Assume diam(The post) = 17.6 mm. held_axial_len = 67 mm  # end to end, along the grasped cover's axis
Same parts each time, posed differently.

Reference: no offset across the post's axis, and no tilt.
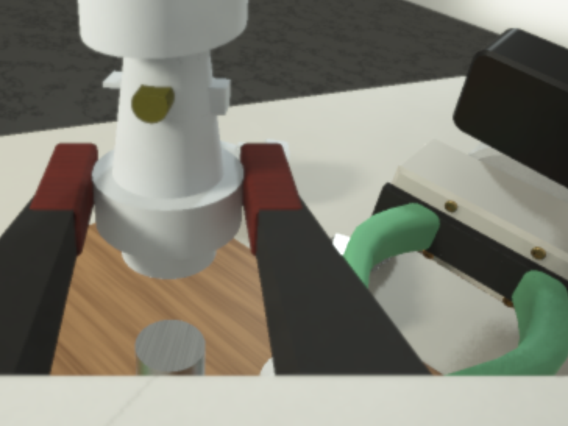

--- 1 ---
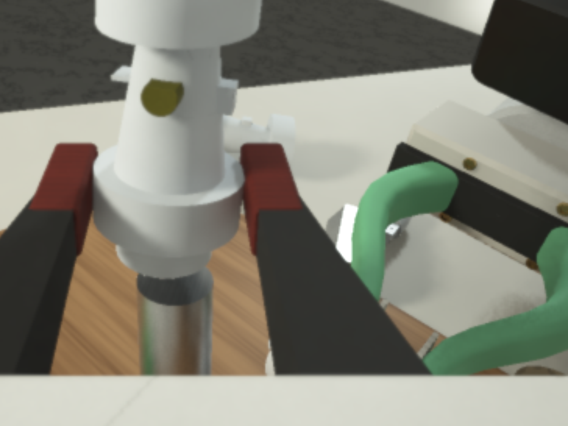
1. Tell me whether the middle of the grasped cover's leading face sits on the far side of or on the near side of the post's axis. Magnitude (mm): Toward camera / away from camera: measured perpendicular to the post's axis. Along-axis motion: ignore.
3.5 mm to the far side
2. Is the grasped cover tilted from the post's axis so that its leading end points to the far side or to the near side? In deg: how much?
1° to the near side
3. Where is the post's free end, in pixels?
(174, 280)

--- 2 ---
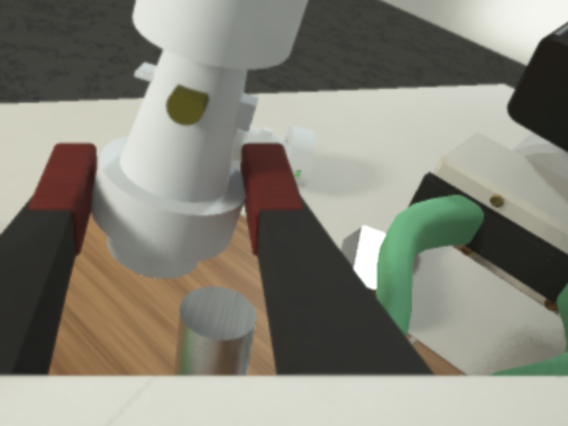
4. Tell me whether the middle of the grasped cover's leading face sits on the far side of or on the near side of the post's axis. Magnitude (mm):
6.0 mm to the far side
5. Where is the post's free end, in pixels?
(217, 311)

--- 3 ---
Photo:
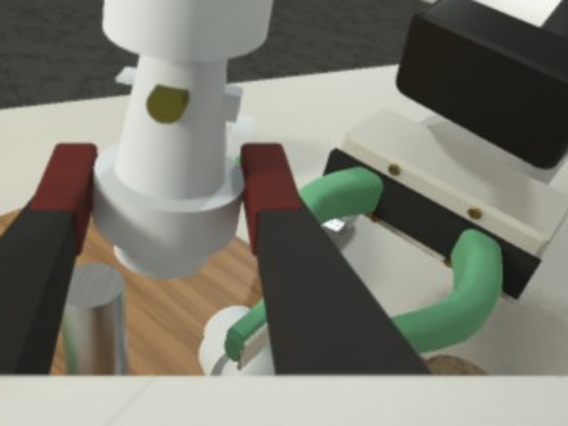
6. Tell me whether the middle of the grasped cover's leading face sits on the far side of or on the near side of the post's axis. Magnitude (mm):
12.8 mm to the near side
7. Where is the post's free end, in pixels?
(90, 284)

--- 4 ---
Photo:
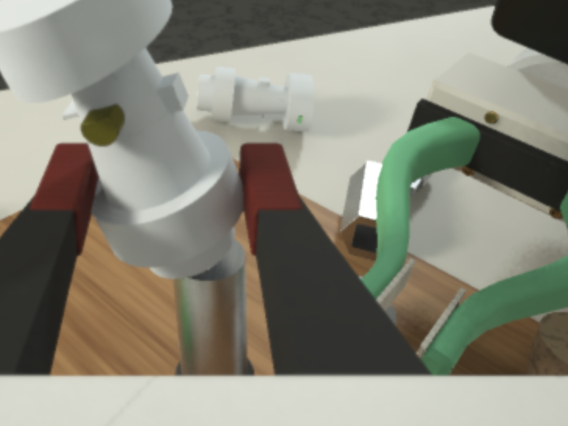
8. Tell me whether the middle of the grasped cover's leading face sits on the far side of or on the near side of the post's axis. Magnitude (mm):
0.9 mm to the near side
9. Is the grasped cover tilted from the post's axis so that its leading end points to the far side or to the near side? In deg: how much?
1° to the far side
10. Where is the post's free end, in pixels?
(208, 255)

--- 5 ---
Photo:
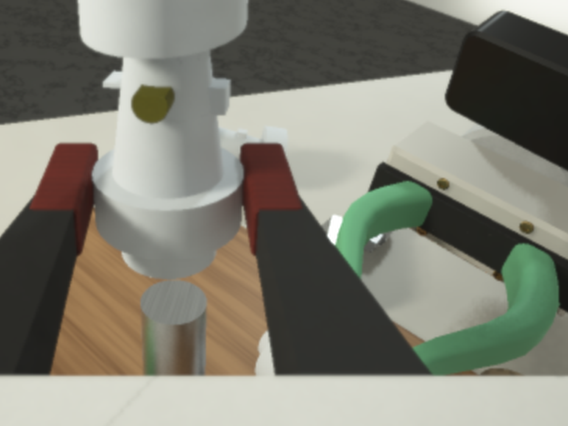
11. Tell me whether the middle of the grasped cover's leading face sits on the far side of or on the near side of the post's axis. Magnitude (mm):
11.5 mm to the near side
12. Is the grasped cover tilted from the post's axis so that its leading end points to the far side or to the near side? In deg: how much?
0°
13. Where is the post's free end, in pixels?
(173, 301)

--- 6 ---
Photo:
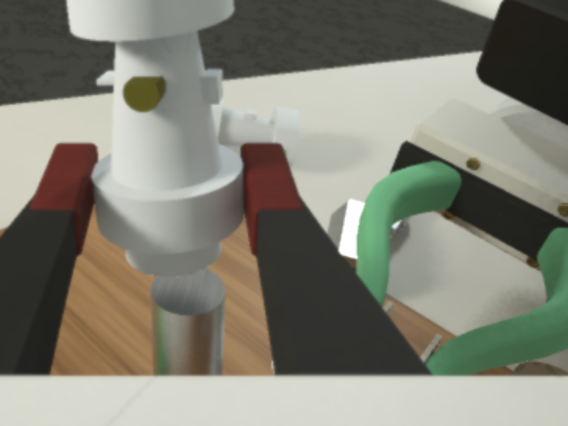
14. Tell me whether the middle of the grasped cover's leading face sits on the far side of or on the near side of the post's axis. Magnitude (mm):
0.4 mm to the far side
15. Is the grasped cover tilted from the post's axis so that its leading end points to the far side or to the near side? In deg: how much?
6° to the near side
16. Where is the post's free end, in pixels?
(187, 289)
